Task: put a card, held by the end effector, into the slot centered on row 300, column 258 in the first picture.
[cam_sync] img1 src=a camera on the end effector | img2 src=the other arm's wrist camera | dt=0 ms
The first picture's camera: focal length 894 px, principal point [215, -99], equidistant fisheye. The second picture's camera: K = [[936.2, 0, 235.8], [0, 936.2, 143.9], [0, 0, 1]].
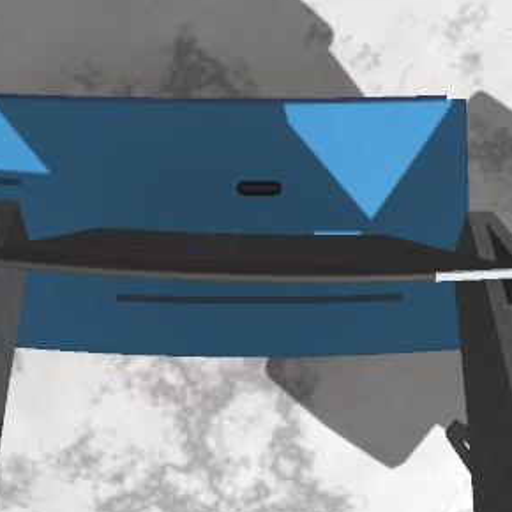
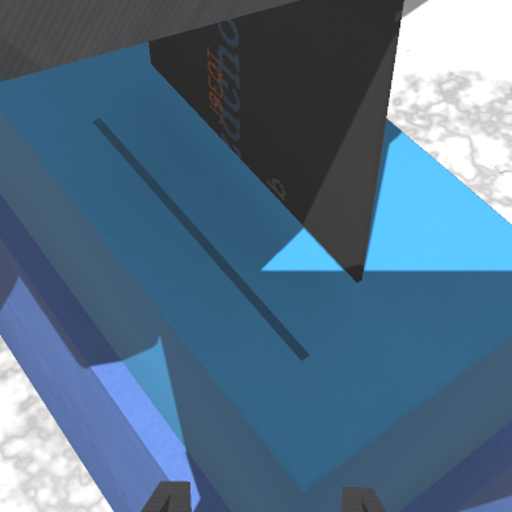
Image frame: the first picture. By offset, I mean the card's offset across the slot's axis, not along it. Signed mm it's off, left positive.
3.2 mm
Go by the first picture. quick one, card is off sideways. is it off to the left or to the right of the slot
to the left
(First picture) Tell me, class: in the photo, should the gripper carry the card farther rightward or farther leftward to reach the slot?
It should carry it farther rightward.
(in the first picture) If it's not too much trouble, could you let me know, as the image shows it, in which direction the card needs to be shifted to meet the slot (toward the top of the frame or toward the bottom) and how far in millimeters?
Toward the bottom of the frame, 12.8 mm
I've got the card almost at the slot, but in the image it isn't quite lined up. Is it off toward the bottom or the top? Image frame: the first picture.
top
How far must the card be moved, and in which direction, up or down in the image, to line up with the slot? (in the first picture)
12.8 mm down
